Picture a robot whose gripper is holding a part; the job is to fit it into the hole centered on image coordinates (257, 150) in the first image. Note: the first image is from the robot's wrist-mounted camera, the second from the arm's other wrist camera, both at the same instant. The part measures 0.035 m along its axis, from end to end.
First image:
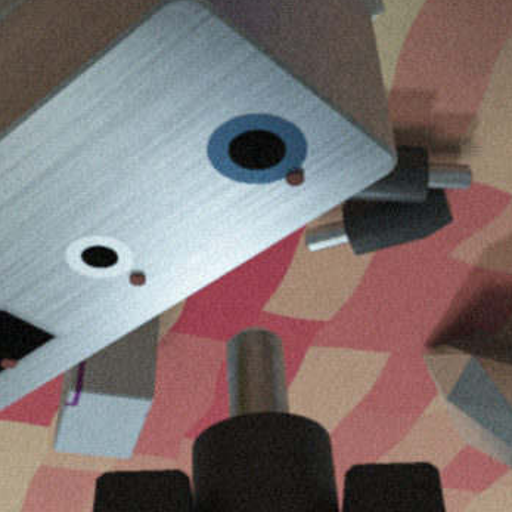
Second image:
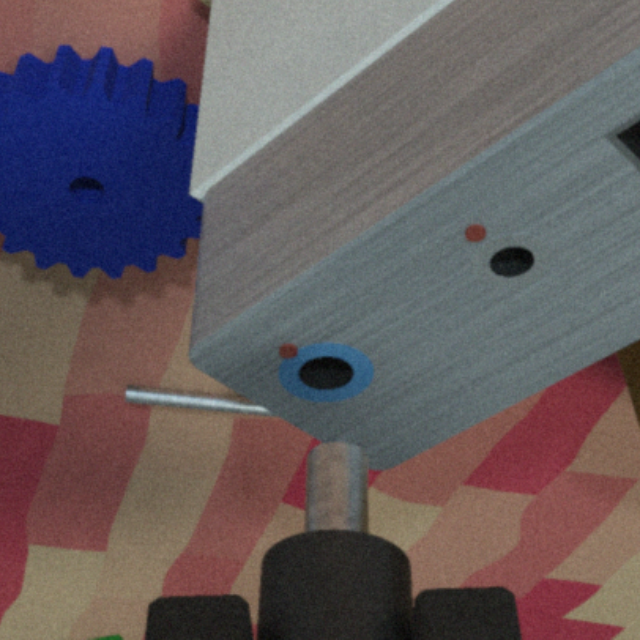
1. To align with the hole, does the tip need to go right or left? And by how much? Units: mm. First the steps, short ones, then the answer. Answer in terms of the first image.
Tip at (254, 338), hole at (257, 150)
Gap along the axis ≈ 16.0 mm
Pushed straight in, it lands at (251, 210)
Its miss has a component of 6.9 px left
Scale that way ≈ 9.36 px/mm
Offset = 6.9 / 9.36 = 0.7 mm
Answer: right, 0.7 mm

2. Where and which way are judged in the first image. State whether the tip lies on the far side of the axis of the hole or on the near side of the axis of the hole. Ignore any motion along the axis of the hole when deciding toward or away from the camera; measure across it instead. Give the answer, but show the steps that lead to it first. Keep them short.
The first image: tip at (254, 338), hole at (257, 150)
The second image: tip at (337, 451), hole at (326, 373)
Let g be the gap along the axis, d the offset away from the first image's camera, and s the offset to the right in the first image
s ≈ -0.7 mm
In the first image it looks 18.2 mm out along the axis: 0.72 g + 0.69 d = 18.2
In the second image it looks 7.0 mm out along the axis: 0.8 g - 0.6 d - 0.01 s = 7.0
Solving: g = 16.0 mm, d = 9.7 mm
Answer: far side

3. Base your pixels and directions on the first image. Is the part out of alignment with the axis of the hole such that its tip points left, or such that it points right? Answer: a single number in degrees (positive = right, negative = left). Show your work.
Tip at (254, 338)
10 mm back along its center line: (260, 436)
If it were straight, that would be at (256, 436)
The difference has a component of 4.8 px right
At about 11.21 px/mm, that's 4.8 / 11.21 = 0.4 mm
Its back end leans asin(0.4 / 10) = 2° that way, so its tip points left
Answer: -2
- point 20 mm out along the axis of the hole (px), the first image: (261, 316)
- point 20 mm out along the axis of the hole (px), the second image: (331, 546)
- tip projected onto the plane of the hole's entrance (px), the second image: (332, 315)
